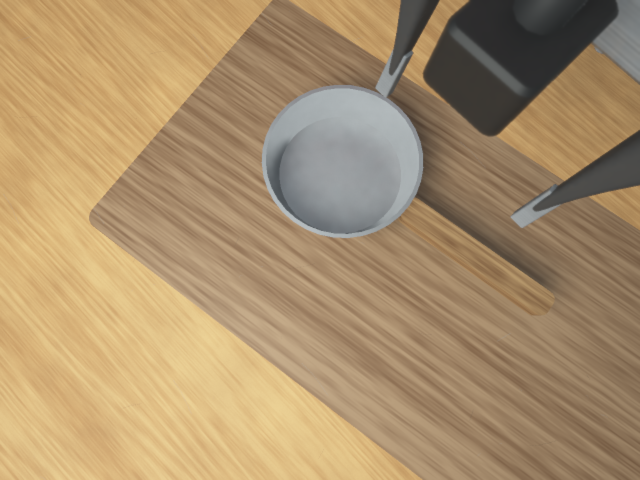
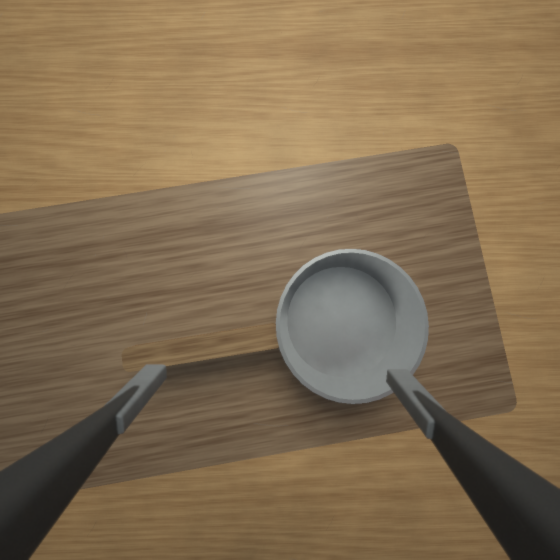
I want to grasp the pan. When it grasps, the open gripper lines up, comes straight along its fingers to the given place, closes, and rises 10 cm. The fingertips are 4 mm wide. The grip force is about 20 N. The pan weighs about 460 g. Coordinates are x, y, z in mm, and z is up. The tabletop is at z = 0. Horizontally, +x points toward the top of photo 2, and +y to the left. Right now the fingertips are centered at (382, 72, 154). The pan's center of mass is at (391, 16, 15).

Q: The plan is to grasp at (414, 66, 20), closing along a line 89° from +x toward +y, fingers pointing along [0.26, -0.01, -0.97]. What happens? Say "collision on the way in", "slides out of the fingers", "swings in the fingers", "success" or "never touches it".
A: swings in the fingers
